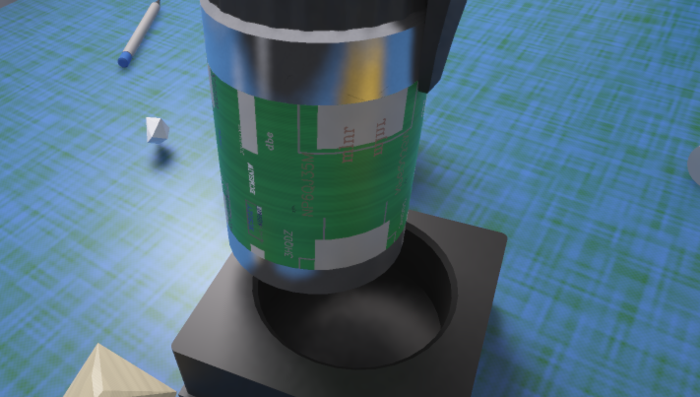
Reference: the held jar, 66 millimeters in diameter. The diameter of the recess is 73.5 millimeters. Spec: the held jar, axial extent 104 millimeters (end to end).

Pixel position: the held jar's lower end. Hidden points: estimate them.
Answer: (315, 232)

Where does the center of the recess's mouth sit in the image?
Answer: (353, 279)

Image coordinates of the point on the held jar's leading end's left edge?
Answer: (234, 229)

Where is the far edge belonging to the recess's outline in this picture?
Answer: (352, 212)

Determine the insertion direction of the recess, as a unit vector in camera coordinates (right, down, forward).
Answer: [0.04, 0.69, 0.72]

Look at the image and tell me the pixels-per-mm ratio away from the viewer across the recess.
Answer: 2.0

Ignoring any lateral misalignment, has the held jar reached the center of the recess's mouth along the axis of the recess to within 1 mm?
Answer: No

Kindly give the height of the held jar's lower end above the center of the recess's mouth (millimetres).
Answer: 13.1 mm

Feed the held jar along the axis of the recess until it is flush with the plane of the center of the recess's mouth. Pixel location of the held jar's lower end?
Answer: (315, 254)

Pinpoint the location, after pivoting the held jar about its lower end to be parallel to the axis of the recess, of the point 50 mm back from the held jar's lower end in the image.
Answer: (313, 123)

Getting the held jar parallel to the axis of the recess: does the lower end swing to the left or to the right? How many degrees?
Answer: Right, 1.5 deg

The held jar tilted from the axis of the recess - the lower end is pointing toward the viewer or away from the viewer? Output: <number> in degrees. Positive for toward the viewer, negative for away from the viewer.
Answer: 3.6

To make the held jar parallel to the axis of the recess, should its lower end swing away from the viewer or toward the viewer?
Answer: Away

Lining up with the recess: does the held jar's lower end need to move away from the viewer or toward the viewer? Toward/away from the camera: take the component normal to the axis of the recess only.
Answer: Toward

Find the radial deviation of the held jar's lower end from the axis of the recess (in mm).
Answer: 19.2 mm
